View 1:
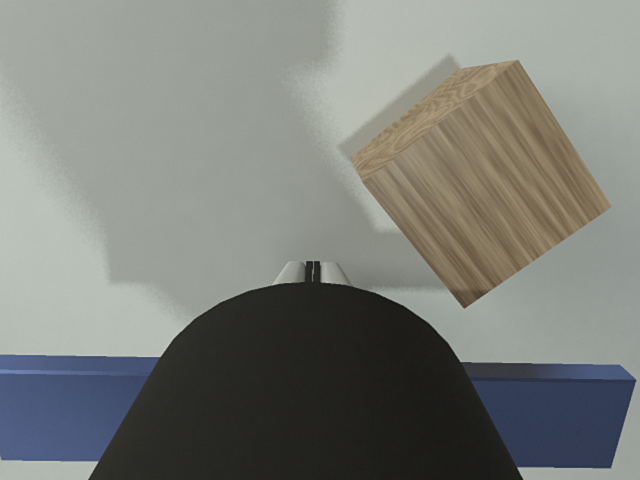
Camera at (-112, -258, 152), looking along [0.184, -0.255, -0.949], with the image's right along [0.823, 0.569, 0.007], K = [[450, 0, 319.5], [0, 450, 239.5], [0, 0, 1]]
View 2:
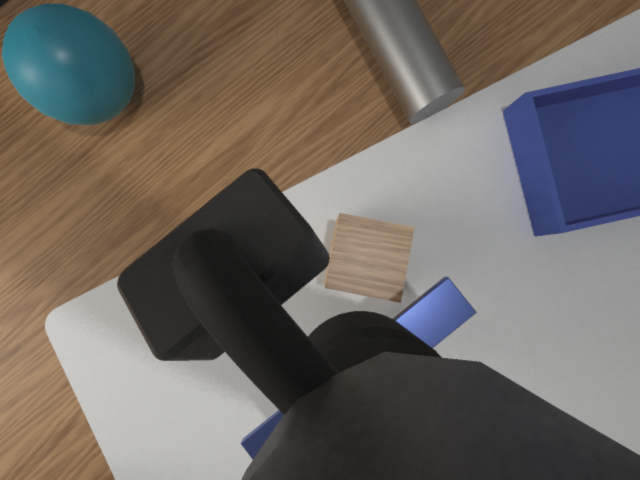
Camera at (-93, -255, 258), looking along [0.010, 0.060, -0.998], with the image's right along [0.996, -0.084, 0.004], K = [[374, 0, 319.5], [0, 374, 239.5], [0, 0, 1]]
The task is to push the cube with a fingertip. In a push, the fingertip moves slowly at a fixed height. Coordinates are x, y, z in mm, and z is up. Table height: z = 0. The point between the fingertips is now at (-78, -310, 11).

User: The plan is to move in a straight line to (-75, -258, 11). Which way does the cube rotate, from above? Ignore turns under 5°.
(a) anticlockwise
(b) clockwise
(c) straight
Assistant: b
